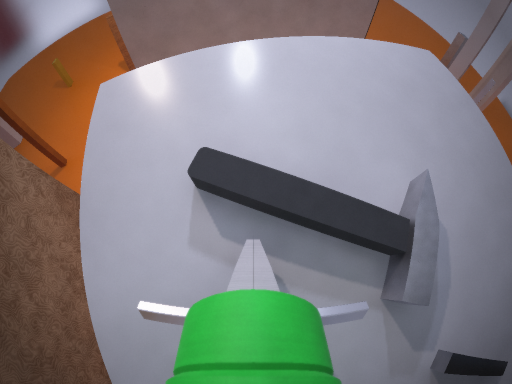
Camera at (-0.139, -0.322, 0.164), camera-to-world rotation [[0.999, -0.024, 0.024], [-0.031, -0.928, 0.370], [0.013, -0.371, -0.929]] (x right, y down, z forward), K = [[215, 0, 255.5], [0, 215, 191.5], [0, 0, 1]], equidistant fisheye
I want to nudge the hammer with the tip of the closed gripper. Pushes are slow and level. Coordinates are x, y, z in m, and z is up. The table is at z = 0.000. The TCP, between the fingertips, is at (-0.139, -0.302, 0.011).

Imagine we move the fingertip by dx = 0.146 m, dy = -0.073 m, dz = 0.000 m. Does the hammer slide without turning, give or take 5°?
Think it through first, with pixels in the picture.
The push goes from (253, 244) to (423, 309).
In the picture, it goes mostly right.
The center of mass is at (406, 243).
The push's line passes below the center of mass.
Pushing right, below the center of mass, turns it counterclockwise.
Answer: No.
